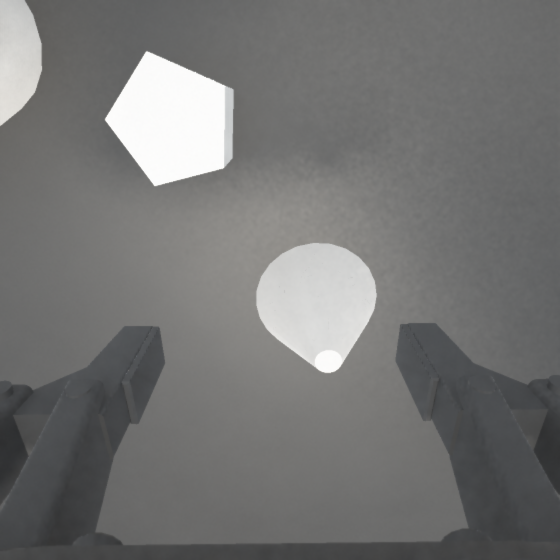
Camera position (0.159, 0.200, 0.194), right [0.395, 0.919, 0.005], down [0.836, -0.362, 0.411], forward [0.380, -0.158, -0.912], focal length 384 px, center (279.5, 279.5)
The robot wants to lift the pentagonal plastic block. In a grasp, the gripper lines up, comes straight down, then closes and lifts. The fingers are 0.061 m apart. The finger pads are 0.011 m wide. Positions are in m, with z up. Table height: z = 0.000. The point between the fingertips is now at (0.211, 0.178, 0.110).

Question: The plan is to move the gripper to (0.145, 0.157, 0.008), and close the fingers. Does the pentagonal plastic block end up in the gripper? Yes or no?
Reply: Yes

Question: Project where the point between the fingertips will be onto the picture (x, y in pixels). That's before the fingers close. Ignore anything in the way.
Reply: (176, 117)

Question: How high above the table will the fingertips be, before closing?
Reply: 0.008 m

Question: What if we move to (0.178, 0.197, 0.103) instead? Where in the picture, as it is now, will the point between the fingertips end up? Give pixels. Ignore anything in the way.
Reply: (298, 193)

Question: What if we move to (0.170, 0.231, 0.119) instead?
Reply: (462, 92)

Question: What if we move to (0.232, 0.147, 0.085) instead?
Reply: (222, 377)

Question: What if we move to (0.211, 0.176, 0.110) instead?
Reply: (272, 346)

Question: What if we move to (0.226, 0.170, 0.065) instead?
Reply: (277, 315)

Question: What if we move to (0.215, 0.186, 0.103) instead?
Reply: (313, 332)

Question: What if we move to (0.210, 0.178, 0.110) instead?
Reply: (279, 342)

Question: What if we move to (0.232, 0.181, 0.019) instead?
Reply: (302, 270)
